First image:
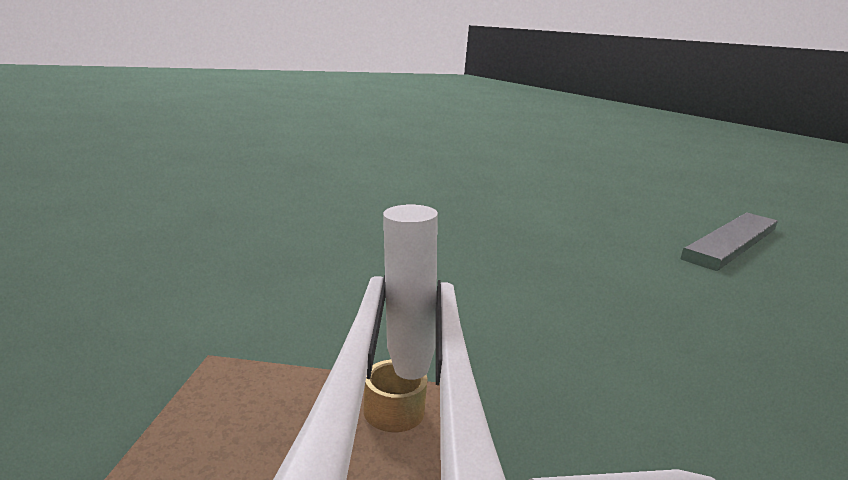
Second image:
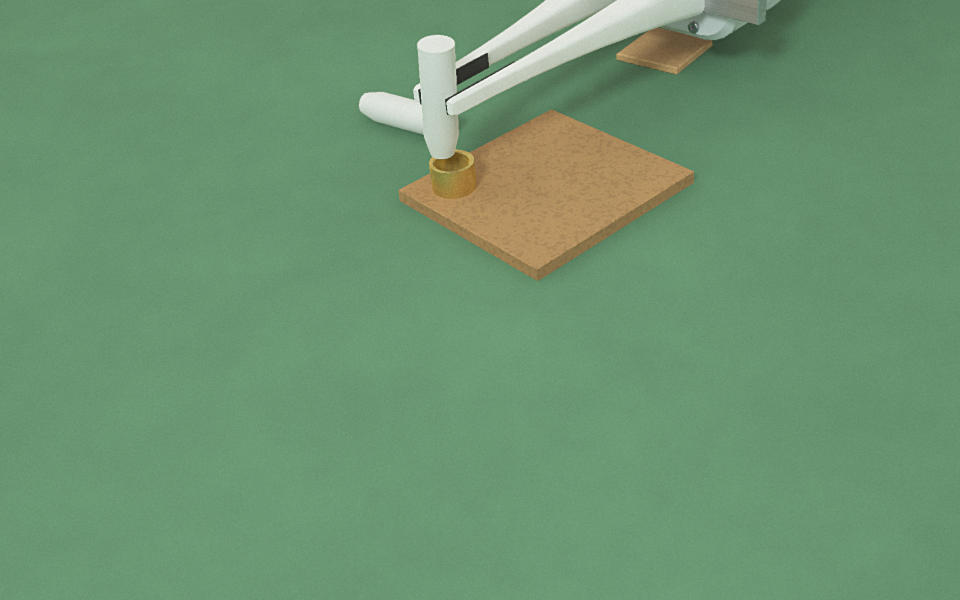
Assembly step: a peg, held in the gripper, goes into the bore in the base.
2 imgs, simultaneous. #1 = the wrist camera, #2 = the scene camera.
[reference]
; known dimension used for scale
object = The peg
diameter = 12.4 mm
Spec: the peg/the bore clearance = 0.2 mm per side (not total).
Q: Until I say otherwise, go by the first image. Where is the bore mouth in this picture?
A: (396,377)

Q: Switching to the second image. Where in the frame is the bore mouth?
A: (451,161)

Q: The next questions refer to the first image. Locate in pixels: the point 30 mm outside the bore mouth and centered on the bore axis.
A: (403,272)

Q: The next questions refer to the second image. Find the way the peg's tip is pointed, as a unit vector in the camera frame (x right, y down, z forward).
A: [0.03, 0.76, 0.65]

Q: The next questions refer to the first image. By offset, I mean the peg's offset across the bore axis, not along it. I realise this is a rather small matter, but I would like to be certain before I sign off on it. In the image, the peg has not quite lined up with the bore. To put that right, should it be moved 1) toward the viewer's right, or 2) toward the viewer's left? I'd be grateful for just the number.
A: 2

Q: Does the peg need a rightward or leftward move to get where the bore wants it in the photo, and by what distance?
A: Leftward, 3.8 mm

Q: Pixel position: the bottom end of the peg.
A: (411,369)

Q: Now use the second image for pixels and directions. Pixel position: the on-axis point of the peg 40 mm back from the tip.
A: (436,51)

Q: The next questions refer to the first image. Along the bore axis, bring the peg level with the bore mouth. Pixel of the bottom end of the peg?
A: (411,377)

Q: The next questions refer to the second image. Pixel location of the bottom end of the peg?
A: (442,152)

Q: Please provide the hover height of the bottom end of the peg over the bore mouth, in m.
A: 0.0025 m

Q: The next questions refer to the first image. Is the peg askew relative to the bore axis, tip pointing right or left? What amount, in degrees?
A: right, 4 degrees

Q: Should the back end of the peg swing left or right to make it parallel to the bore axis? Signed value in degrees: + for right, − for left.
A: 4

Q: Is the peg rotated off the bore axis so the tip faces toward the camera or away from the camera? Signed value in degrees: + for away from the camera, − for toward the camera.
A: 0

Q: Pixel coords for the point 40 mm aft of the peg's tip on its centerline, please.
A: (410,223)

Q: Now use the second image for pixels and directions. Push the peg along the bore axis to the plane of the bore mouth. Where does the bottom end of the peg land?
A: (443,158)

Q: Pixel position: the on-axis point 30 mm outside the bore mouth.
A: (442,85)

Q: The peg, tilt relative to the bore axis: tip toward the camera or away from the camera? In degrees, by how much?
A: away, 3 degrees

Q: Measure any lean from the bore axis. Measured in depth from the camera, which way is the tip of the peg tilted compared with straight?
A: Away from the camera

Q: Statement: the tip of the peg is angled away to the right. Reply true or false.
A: false

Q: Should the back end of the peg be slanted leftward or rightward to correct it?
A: It should be slanted leftward.
